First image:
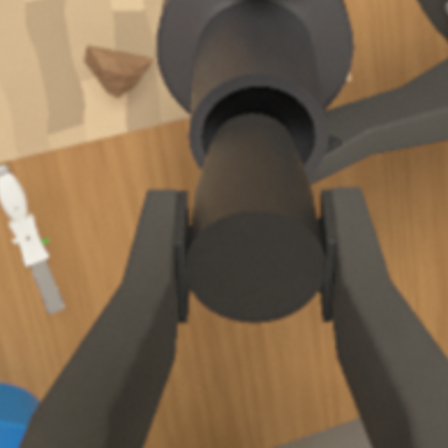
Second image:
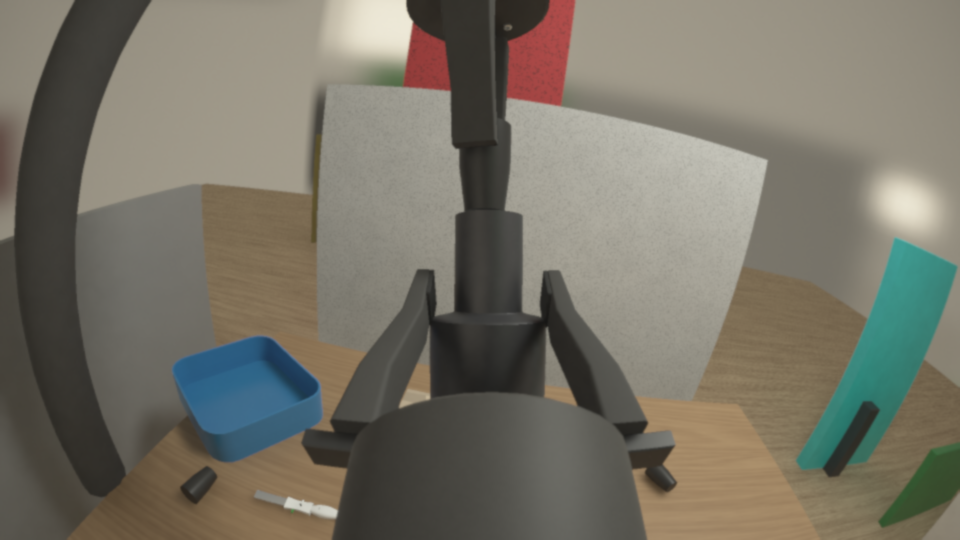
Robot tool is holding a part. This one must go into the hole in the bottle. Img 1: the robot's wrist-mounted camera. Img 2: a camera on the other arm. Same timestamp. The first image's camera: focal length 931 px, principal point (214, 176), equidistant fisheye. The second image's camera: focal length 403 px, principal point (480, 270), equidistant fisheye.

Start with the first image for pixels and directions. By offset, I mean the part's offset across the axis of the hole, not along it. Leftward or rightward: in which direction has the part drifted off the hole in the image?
Leftward
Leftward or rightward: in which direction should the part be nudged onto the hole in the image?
Rightward
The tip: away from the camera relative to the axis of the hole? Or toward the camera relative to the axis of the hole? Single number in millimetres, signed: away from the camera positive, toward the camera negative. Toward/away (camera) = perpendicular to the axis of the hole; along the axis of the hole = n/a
2.1
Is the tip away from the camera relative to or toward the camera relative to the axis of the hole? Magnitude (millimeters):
away, 2.1 mm
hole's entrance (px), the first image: (258, 137)
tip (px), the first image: (252, 151)
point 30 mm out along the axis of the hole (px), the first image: (261, 222)
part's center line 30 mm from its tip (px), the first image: (254, 239)
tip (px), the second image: (484, 211)
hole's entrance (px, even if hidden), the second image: (489, 216)
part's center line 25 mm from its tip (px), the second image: (484, 155)
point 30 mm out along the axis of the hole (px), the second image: (489, 148)
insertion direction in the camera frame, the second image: [-0.01, 1.00, -0.04]
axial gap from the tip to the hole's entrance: 2.1 mm
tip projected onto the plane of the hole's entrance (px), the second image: (484, 216)
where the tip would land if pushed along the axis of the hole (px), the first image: (252, 146)
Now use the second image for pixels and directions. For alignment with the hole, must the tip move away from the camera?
no
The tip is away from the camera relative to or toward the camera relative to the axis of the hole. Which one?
away
